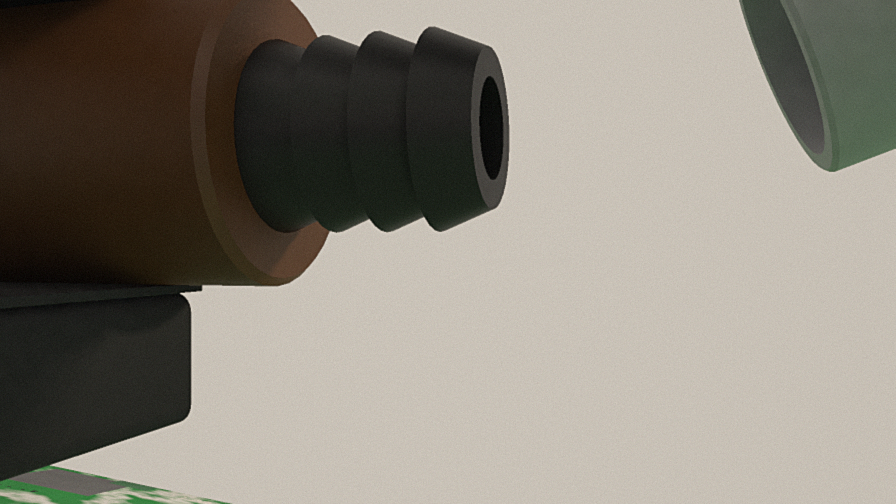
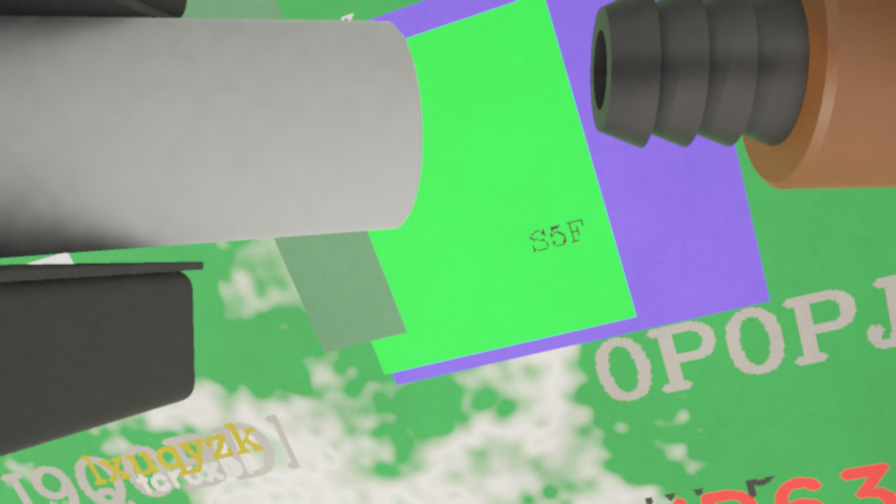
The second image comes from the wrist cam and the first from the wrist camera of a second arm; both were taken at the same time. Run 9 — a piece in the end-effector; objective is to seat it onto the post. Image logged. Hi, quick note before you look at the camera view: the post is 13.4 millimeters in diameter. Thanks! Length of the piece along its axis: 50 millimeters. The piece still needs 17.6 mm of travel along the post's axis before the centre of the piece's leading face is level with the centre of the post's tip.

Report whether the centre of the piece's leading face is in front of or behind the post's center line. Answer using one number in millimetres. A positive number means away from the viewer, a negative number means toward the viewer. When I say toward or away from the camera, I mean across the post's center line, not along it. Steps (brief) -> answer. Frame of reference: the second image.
The second image: leading end at (390, 126), post at (599, 70)
The first image: leading end at (778, 54), post at (492, 128)
Let g be the gap along the axis, d the offset away from the second image's camera, and s the offset downward in the second image
s ≈ 4.2 mm
In the second image it looks 16.6 mm out along the axis: 0.99 g + 0.17 d = 16.6
In the first image it looks -3.9 mm across the axis (down is positive): 0.98 d + 0.18 s = -3.9
Solving: g = 17.6 mm, d = -4.8 mm
So: -4.8
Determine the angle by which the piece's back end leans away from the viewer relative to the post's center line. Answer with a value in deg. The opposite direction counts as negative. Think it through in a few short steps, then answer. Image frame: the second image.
If it were straight, the piece would be seen about 94° from end-on
It's seen about 73° from end-on
Its back end leans 94 - 73 = 21° toward the viewer, so its leading end points away from the viewer
So: -21
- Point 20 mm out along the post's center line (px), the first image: (829, 113)
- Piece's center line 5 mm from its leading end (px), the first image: (858, 20)
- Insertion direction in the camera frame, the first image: [-0.96, 0.00, 0.29]
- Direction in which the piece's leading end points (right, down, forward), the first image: [-0.89, 0.36, 0.26]
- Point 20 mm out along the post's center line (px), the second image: (365, 75)
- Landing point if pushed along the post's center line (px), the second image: (609, 122)
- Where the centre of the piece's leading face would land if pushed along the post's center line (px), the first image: (507, 71)
